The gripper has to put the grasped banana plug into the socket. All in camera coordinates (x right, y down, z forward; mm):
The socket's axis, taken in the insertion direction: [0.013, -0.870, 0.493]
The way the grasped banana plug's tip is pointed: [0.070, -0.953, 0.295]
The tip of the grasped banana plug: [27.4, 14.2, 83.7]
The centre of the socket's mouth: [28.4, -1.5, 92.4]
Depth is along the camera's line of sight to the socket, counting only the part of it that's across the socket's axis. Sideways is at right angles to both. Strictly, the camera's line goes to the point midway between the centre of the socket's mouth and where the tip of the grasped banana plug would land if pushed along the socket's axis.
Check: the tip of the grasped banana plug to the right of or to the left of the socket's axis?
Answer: left

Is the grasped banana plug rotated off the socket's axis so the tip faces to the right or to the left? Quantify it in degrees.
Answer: 7 degrees right

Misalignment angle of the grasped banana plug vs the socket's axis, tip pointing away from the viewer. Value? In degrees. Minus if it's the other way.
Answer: -11
